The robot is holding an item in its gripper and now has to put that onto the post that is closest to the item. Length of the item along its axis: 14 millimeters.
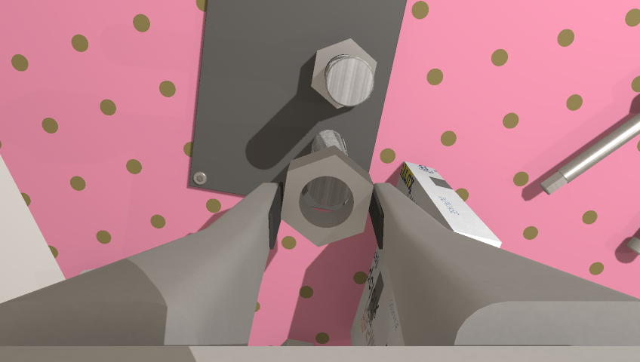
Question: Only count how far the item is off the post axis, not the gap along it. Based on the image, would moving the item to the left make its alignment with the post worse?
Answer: Yes

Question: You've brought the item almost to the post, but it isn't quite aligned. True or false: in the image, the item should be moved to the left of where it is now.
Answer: False

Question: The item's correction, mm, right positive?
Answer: 1.1 mm
